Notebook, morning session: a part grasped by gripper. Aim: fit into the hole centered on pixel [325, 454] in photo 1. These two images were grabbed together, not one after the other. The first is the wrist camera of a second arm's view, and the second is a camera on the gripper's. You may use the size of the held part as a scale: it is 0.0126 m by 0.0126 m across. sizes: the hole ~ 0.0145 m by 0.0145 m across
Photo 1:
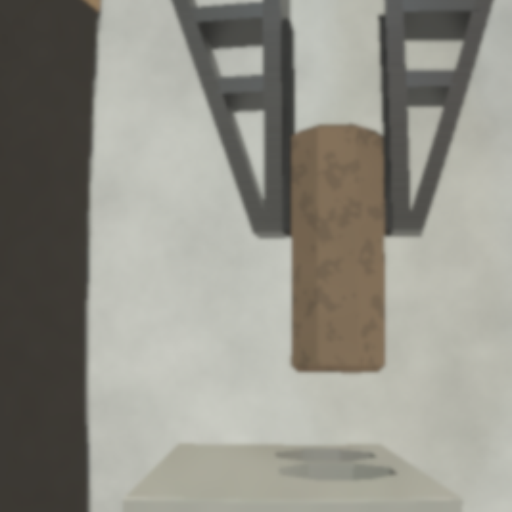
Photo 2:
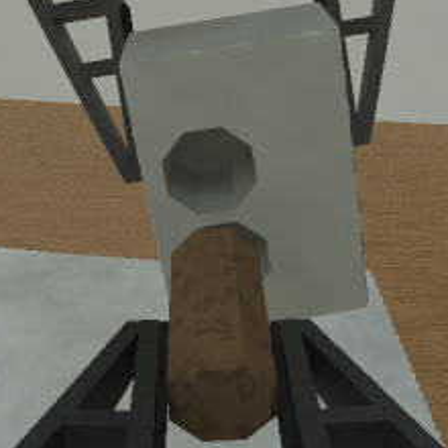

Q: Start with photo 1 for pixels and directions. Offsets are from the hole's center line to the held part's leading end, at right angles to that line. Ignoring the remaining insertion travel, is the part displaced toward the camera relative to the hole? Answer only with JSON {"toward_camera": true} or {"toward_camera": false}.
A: {"toward_camera": true}

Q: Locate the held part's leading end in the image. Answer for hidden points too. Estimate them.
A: (338, 372)

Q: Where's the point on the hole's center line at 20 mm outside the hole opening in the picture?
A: (326, 319)

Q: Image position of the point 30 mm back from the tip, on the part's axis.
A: (337, 159)

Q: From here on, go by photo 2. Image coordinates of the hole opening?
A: (226, 262)

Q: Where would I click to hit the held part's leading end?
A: (214, 263)

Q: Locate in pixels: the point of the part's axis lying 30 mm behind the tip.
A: (221, 387)

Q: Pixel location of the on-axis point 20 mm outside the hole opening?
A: (231, 329)

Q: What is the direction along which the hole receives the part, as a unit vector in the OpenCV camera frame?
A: [-0.01, -0.26, 0.96]

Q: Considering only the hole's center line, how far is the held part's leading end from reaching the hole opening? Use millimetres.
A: 12.3 mm

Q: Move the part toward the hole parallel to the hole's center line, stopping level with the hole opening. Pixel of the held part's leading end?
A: (212, 226)

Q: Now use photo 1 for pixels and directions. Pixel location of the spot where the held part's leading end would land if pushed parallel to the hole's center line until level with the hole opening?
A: (337, 461)
